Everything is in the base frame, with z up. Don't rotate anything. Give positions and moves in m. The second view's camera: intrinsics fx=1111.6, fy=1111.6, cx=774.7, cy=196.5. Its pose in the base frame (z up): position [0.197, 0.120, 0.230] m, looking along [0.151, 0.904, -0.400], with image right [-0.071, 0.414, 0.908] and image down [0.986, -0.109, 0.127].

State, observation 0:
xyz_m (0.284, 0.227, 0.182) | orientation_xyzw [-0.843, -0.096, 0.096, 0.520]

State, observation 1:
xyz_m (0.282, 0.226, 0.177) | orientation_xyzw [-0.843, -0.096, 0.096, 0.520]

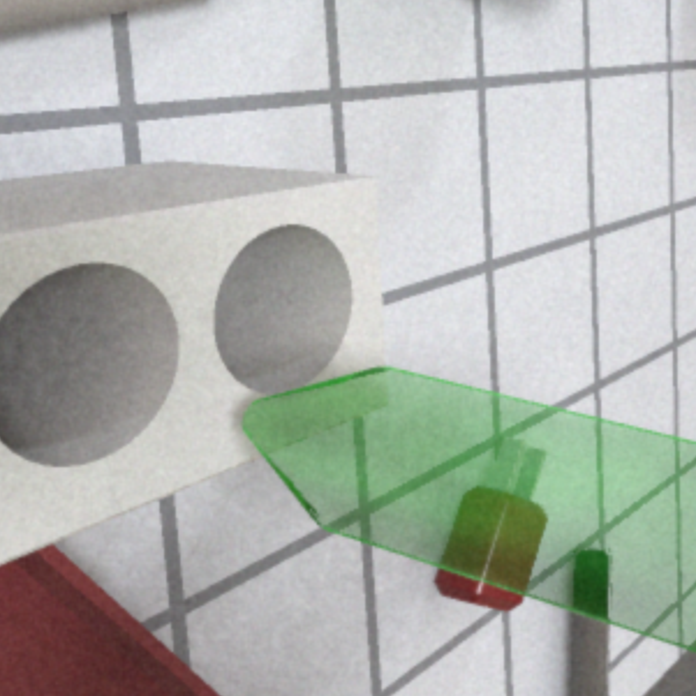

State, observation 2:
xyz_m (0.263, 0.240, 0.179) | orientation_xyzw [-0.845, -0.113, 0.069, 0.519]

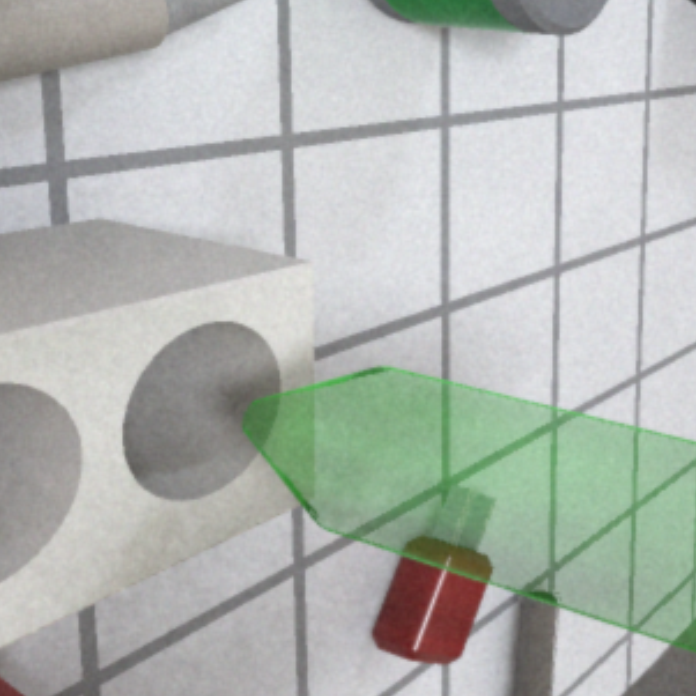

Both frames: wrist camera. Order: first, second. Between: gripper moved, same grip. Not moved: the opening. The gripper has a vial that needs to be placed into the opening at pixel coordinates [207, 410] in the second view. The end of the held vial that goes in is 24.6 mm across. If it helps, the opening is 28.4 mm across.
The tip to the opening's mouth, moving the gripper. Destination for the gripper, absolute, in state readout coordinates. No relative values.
(0.263, 0.239, 0.169)
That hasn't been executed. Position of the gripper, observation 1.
(0.282, 0.226, 0.177)
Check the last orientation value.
[-0.845, -0.113, 0.069, 0.519]
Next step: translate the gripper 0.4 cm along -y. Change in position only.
(0.000, -0.004, 0.000)
